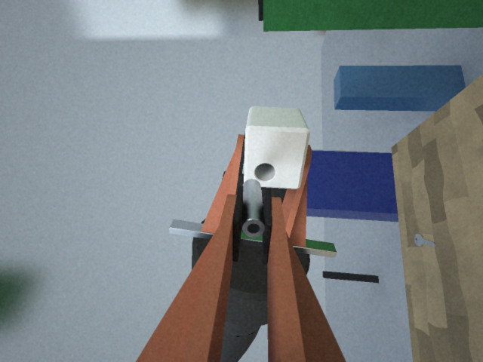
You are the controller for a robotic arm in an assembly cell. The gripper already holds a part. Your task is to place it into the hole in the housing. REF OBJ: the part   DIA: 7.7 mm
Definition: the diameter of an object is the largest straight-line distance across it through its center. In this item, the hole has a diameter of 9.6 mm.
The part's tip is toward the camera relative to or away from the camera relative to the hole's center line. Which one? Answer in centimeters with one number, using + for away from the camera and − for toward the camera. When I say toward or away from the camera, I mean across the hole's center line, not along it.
-0.06
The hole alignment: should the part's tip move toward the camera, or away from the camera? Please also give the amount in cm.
away, 0.06 cm
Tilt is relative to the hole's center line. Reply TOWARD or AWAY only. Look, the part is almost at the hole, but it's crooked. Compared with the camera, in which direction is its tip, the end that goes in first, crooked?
AWAY
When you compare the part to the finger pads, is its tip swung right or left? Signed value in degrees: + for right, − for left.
-3
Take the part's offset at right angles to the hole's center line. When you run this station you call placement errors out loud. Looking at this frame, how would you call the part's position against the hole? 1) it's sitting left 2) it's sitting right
1
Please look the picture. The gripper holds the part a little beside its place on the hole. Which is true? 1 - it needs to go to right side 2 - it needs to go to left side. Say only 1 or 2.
1
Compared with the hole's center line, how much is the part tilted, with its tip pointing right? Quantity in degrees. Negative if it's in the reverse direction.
-4
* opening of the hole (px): (265, 172)
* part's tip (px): (251, 186)
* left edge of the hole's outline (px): (254, 172)
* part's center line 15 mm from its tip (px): (252, 207)
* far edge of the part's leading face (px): (251, 194)
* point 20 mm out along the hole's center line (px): (265, 198)
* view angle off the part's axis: 30°
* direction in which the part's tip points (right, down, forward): [0.02, -0.47, 0.88]
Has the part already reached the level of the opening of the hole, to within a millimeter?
no
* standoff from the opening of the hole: 1.32 cm
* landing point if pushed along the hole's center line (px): (252, 171)
